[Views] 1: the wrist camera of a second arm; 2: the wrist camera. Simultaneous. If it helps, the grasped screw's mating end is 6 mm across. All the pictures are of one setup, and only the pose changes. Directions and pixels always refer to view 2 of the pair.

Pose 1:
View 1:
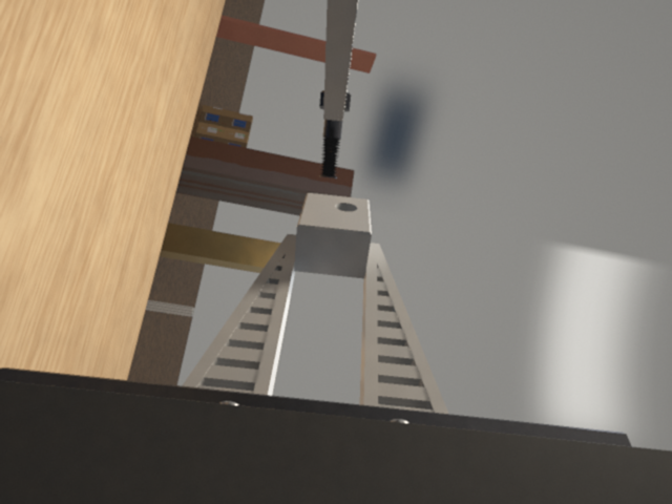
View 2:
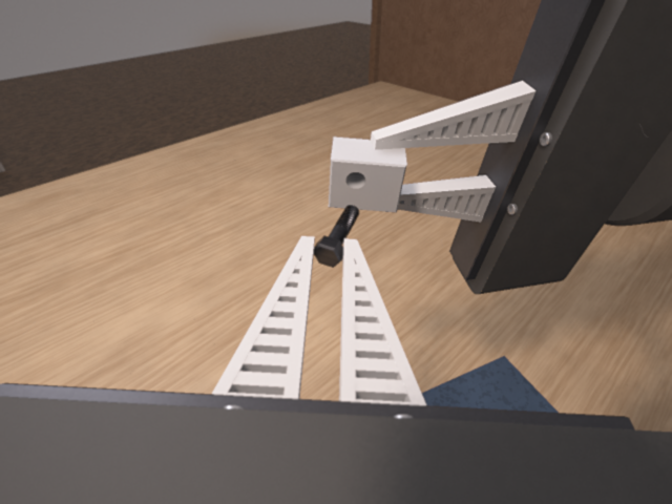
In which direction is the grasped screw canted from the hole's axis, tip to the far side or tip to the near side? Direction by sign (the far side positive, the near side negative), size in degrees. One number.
0
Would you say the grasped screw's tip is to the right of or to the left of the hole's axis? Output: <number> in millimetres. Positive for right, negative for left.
-1
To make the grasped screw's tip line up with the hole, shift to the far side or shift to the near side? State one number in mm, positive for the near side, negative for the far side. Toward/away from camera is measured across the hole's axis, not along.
7
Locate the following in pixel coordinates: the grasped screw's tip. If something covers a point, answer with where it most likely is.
[352, 210]
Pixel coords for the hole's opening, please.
[355, 180]

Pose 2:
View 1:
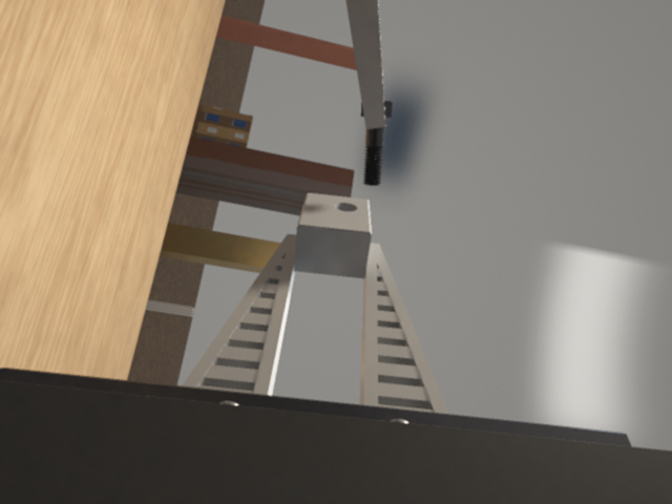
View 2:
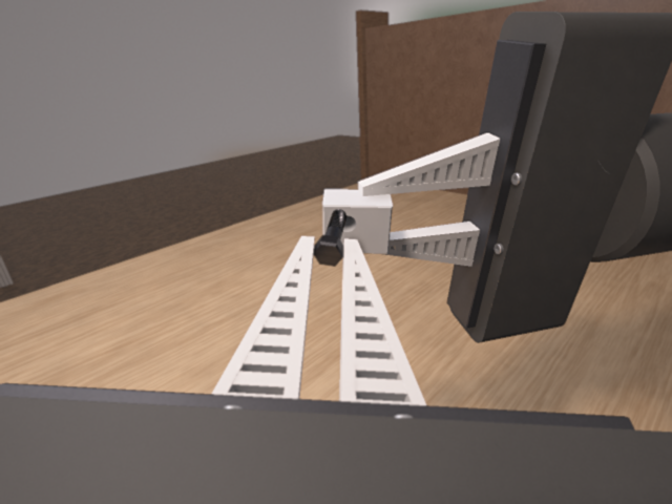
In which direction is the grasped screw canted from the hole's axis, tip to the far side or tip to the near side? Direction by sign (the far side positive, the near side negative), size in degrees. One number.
-4
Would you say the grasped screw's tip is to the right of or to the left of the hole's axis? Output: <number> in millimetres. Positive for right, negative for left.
-3
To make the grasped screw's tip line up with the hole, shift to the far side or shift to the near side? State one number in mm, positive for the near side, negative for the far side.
-8
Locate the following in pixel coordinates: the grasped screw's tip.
[339, 215]
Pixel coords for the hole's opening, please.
[346, 223]

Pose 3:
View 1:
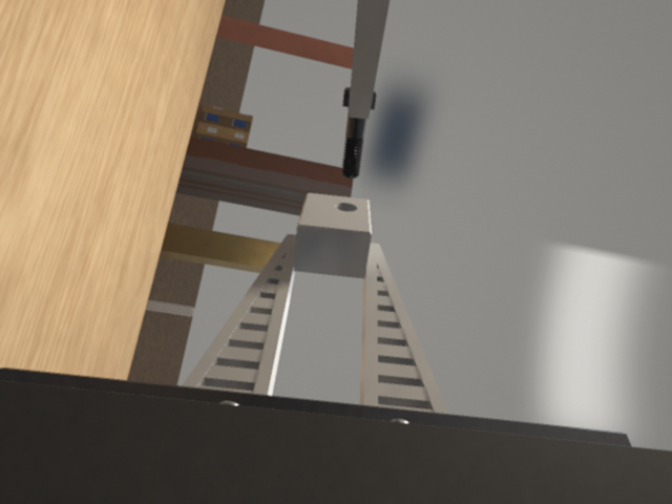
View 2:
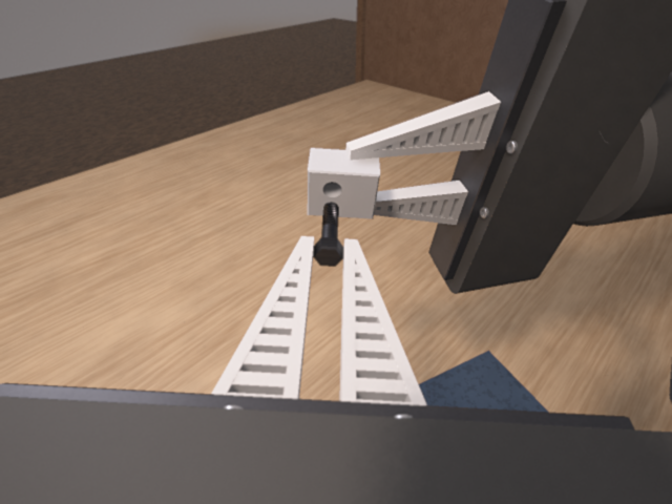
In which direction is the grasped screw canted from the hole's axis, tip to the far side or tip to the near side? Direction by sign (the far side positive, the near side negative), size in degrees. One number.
0
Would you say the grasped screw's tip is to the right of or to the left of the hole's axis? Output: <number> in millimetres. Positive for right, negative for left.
0
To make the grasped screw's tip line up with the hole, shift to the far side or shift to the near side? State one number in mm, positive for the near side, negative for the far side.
0
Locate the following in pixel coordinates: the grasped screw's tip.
[331, 207]
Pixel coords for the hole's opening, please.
[332, 189]

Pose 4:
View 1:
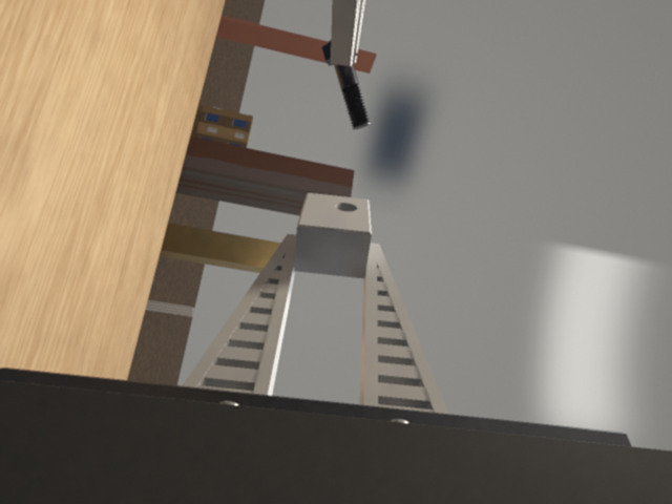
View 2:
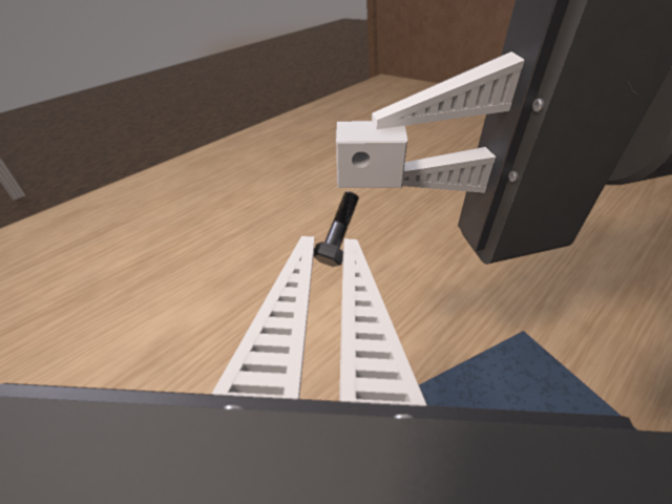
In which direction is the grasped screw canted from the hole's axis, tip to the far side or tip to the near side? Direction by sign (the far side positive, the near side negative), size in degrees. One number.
-25
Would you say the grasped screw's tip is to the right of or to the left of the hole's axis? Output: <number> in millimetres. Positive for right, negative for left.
-4
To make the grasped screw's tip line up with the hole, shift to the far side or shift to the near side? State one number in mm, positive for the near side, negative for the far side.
-2
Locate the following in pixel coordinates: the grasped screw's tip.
[351, 195]
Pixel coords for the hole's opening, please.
[360, 159]

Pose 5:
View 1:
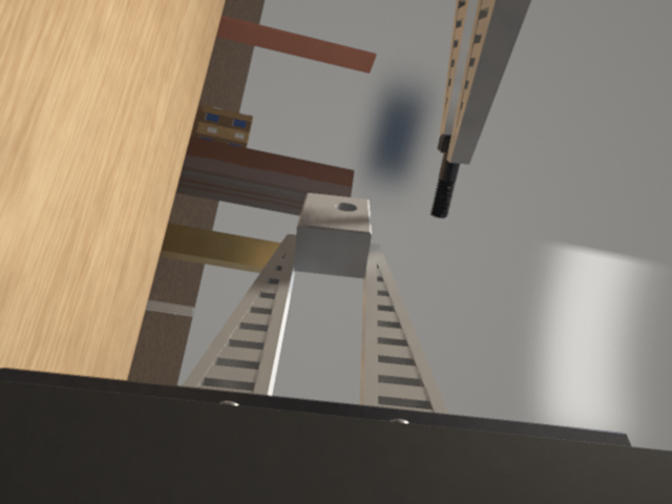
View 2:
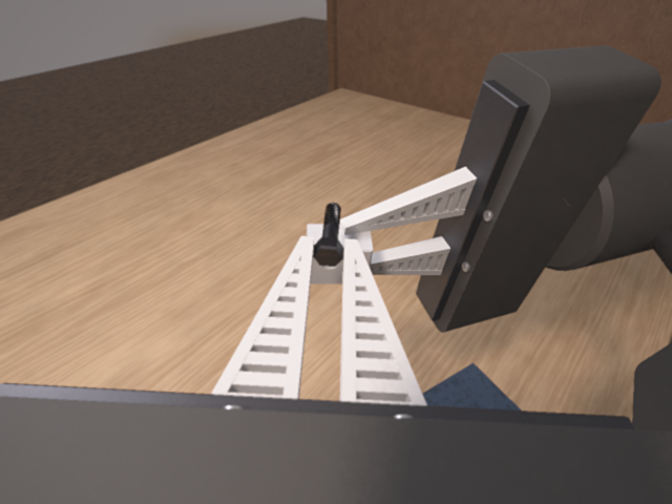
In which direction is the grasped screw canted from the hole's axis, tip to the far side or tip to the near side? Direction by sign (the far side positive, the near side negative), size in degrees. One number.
1
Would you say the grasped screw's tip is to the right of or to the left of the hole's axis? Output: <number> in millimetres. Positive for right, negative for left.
2
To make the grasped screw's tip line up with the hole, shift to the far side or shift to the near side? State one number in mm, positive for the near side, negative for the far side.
-31
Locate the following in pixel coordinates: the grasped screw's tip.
[333, 208]
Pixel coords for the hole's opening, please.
[329, 263]

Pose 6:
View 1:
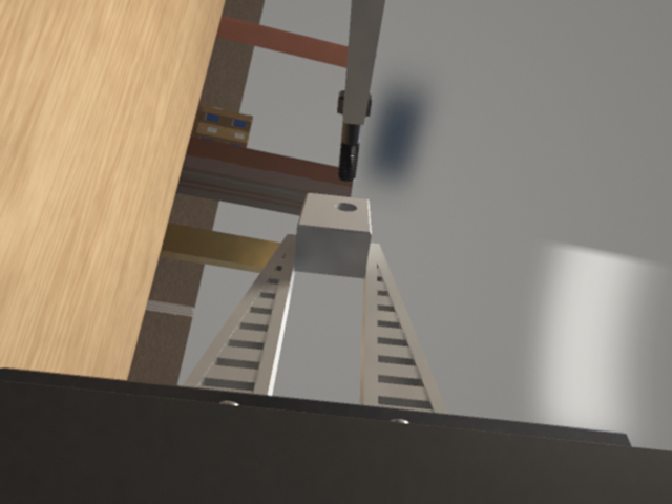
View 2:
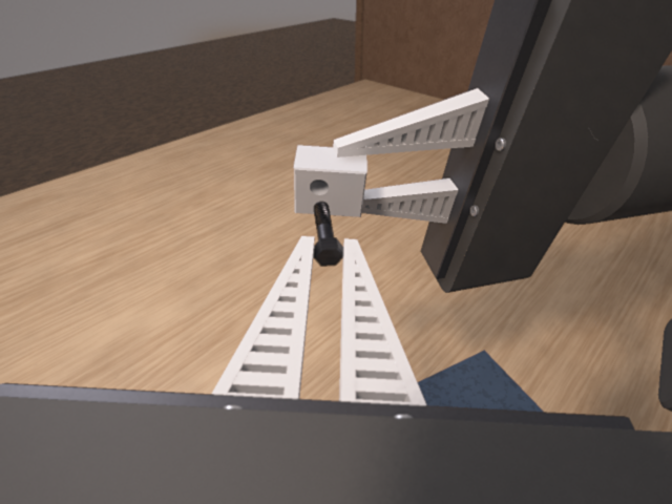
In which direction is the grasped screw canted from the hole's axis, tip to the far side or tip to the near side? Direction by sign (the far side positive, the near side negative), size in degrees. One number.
0
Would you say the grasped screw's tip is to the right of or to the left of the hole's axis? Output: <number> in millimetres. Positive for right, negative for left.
1
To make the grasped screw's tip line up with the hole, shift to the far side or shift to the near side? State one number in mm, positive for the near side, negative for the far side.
1
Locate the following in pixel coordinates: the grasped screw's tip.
[320, 206]
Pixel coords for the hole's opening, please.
[319, 187]
